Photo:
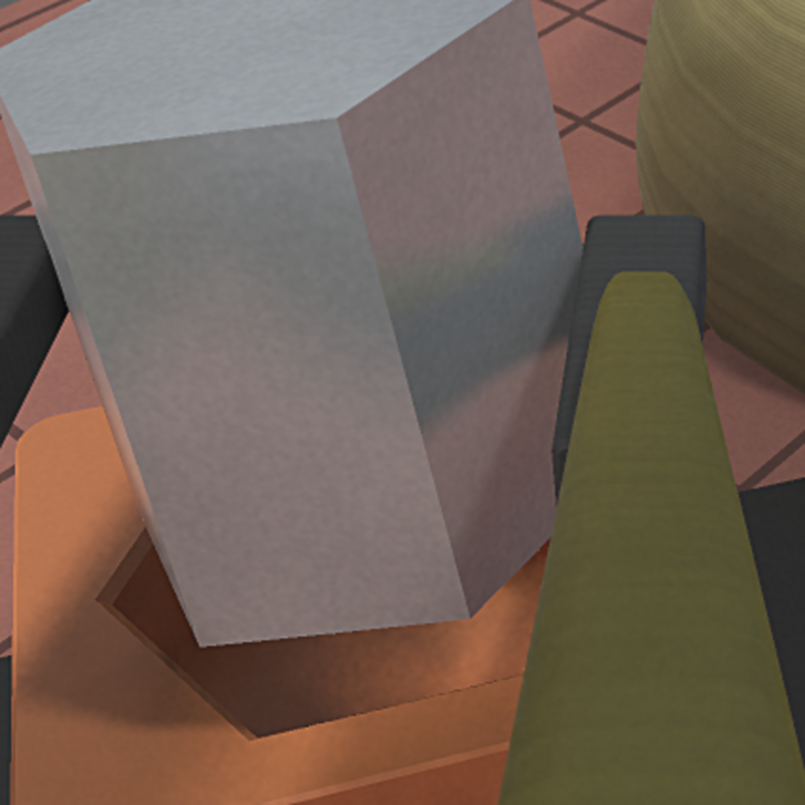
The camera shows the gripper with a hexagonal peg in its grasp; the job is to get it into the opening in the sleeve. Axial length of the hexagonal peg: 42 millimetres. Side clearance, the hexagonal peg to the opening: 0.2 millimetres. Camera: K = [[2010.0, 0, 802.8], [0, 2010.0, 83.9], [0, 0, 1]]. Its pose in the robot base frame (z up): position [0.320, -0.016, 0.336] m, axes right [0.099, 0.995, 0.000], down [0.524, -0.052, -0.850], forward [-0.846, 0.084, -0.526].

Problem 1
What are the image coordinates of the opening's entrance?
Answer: (360, 541)
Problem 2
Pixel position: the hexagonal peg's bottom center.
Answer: (381, 485)
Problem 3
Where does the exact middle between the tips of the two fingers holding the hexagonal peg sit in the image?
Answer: (333, 250)
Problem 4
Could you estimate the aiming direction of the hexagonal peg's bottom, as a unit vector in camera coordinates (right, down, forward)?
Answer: [0.14, 0.89, 0.43]
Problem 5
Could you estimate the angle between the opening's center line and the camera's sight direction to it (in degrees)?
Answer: 47°
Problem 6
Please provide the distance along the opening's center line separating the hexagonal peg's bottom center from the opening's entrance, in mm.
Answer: 9.5 mm
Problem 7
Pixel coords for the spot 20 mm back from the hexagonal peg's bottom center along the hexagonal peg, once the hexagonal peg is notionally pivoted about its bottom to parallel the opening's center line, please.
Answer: (353, 292)
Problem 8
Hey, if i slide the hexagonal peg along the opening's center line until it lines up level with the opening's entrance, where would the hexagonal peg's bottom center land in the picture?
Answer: (394, 569)
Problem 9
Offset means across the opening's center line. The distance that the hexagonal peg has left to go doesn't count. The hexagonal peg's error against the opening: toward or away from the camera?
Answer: Toward
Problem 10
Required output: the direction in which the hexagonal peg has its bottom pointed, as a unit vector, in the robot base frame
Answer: [0.12, 0.13, -0.99]
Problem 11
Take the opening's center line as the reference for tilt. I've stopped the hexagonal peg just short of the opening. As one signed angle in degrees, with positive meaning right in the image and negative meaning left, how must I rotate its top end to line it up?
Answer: 6°
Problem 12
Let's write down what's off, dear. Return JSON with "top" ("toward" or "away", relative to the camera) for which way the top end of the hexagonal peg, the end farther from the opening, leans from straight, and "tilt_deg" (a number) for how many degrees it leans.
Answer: {"top": "away", "tilt_deg": 8}
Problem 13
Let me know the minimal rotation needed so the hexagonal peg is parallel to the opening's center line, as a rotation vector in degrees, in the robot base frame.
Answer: [-7, 7, 0]
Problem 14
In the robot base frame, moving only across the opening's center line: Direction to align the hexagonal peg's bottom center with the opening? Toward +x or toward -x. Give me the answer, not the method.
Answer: -x
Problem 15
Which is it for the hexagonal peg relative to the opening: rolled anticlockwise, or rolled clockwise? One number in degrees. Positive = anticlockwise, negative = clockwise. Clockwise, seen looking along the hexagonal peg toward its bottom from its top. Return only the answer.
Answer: -18
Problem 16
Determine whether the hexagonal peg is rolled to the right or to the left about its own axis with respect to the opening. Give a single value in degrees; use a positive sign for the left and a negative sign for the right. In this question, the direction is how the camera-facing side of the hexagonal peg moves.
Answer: 18
